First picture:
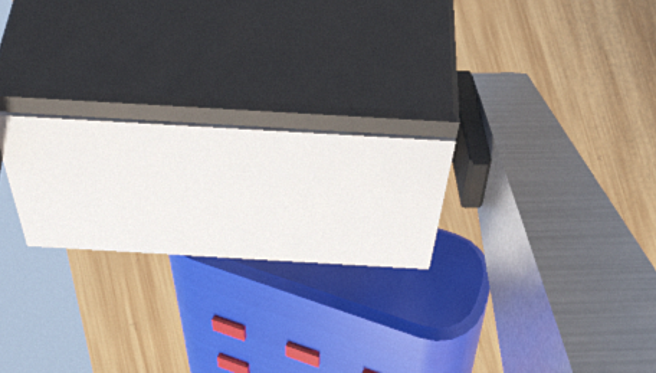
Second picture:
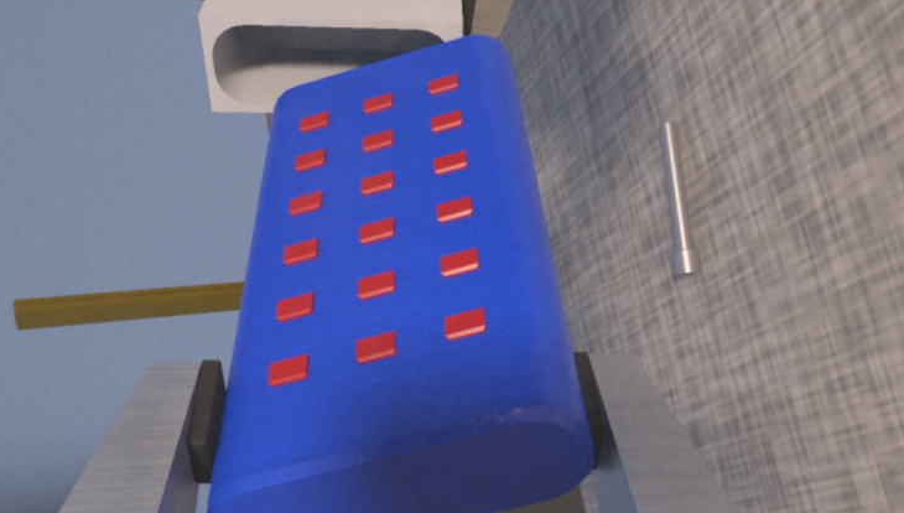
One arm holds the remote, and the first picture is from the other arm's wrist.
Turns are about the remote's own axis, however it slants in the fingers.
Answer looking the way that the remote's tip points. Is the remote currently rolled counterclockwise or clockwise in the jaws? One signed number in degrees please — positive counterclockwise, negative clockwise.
18
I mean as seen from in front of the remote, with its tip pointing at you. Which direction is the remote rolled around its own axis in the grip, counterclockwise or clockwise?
clockwise
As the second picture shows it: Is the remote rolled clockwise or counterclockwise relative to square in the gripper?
counterclockwise
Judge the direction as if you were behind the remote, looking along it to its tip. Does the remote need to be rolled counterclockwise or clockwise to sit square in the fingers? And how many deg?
clockwise, 18°
